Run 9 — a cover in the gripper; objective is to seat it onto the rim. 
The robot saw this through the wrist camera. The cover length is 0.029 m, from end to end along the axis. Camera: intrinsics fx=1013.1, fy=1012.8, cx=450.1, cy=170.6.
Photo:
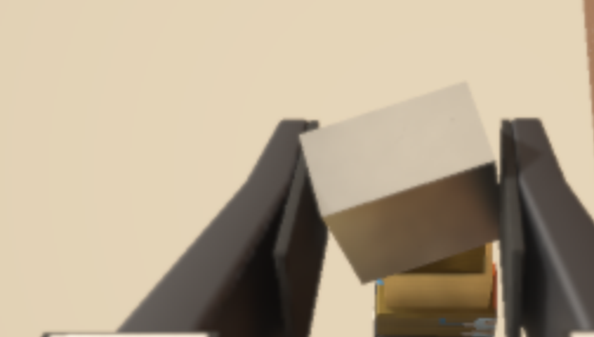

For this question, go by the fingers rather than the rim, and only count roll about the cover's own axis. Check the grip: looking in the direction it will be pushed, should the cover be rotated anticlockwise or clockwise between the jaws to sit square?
It should be rotated clockwise between the jaws.

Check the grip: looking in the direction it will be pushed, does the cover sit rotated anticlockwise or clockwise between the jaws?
It sits rotated anticlockwise between the jaws.

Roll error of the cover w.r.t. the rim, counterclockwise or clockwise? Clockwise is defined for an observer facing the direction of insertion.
counterclockwise

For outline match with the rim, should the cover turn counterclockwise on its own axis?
no

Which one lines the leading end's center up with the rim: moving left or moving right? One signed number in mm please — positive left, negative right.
-2.4

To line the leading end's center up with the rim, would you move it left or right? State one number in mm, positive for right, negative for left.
2.4

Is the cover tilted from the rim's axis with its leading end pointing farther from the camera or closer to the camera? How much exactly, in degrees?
4° farther

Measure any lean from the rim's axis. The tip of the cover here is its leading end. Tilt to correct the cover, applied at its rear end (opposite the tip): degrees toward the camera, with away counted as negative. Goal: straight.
-4°

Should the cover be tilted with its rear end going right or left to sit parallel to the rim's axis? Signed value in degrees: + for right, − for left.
7

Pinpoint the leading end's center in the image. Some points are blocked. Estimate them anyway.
[423, 226]

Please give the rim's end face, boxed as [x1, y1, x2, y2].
[382, 236, 493, 277]

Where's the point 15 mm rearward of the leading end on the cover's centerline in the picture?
[410, 189]

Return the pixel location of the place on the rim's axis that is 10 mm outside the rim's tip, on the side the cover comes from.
[438, 231]

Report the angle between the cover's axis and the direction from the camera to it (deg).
22

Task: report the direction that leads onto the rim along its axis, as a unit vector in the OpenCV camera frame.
[-0.02, 0.46, 0.89]

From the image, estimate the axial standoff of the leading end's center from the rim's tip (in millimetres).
11.9

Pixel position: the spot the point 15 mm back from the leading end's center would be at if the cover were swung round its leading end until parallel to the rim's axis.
[423, 182]

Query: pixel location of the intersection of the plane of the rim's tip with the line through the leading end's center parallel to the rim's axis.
[423, 256]
